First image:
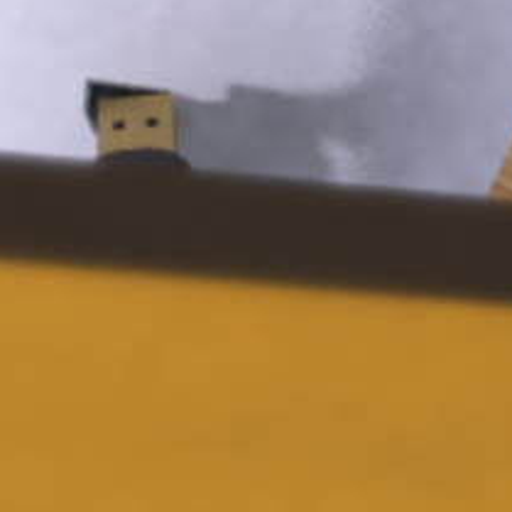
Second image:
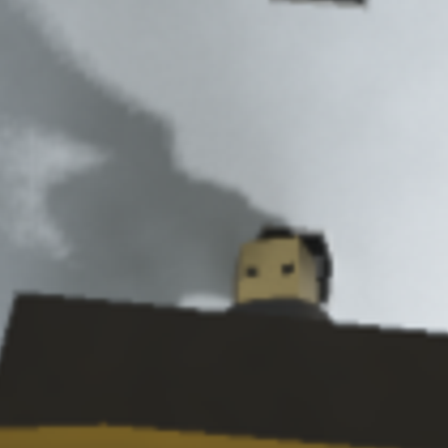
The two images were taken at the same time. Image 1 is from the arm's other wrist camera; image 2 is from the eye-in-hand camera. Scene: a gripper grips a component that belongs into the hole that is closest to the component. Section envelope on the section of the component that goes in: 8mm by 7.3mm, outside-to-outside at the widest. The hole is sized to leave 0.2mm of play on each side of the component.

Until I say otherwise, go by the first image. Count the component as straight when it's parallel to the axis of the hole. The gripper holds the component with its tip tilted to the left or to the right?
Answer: The tip is tilted to the left.
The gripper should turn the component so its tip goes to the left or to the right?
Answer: So the tip goes to the right.
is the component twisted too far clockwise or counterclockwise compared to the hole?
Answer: counterclockwise
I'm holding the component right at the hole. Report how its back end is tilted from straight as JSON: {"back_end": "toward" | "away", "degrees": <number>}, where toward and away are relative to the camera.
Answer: {"back_end": "toward", "degrees": 14}
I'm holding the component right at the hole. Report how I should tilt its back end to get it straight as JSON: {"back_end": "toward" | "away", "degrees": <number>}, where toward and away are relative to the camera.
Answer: {"back_end": "away", "degrees": 14}
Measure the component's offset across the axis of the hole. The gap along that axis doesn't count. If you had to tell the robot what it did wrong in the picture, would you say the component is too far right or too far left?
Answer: I'd say it's too far right.
